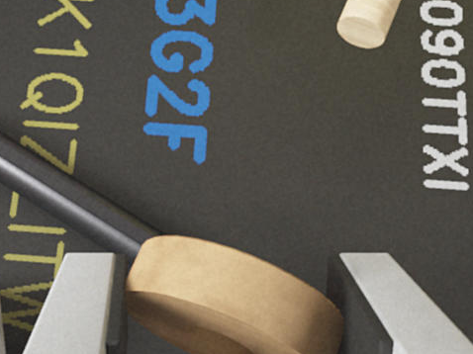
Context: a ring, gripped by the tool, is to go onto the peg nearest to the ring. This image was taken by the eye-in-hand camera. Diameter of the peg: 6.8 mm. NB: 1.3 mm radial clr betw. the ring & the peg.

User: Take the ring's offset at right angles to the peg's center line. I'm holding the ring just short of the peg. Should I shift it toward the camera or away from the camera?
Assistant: I should shift it toward the camera.
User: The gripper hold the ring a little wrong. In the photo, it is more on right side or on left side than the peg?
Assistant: Left side
